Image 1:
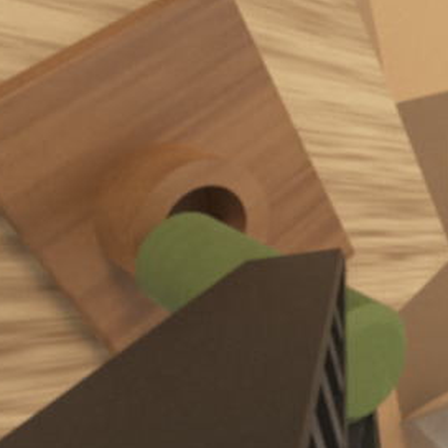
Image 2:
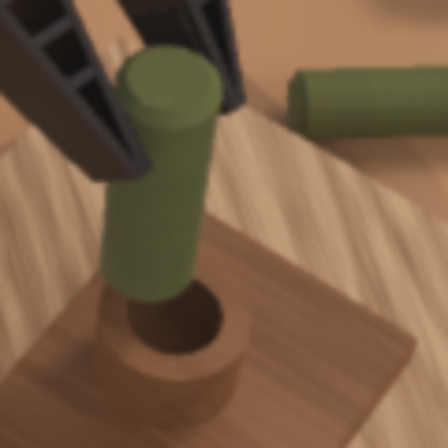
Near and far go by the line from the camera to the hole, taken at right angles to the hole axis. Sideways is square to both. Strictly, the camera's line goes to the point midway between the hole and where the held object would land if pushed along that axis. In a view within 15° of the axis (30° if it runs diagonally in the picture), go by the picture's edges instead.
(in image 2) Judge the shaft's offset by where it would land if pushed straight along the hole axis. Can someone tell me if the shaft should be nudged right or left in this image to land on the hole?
It should be nudged right.

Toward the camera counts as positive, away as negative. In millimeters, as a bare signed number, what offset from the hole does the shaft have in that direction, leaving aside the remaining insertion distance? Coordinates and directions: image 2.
-6

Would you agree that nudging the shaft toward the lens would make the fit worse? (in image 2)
No

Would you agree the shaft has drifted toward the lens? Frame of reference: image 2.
No
